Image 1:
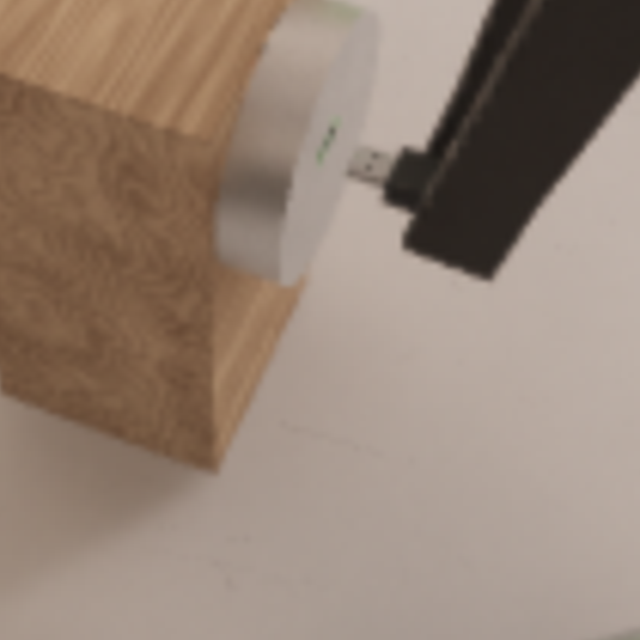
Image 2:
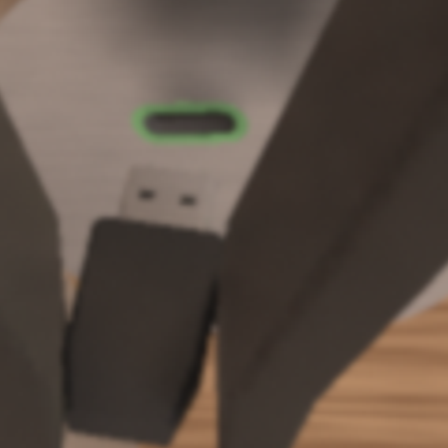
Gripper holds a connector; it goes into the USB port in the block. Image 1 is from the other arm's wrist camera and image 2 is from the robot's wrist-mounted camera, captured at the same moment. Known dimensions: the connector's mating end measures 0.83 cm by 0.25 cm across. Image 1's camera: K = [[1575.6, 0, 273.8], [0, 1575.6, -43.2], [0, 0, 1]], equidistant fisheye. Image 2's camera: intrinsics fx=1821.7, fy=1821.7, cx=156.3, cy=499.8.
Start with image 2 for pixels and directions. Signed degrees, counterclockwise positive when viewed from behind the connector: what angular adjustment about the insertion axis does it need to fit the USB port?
+14
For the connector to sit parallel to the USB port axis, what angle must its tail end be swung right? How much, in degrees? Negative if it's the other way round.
-1
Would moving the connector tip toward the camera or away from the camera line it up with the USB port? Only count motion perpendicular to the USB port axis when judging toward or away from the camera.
Toward
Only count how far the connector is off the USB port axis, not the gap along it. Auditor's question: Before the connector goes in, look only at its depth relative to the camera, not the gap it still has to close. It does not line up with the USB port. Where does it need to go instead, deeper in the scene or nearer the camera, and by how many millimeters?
Nearer the camera, 2 mm
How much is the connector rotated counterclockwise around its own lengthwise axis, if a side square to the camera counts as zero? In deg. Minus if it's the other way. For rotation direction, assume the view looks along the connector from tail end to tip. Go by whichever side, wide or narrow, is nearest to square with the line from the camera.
+7
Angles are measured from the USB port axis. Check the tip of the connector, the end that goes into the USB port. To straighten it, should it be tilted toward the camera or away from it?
Away from it
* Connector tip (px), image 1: (352, 160)
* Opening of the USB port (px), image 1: (327, 142)
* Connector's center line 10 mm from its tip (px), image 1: (408, 179)
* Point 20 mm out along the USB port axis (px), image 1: (440, 176)
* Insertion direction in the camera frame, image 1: [-0.93, -0.26, 0.25]
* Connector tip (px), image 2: (173, 177)
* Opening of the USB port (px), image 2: (189, 123)
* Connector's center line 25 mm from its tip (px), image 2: (121, 415)
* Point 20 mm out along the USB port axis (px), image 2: (146, 298)
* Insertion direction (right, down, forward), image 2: [0.19, -0.83, 0.52]
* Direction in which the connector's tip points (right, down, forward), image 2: [0.17, -0.86, 0.48]
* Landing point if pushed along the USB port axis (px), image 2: (184, 136)
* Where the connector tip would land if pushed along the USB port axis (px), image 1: (324, 151)
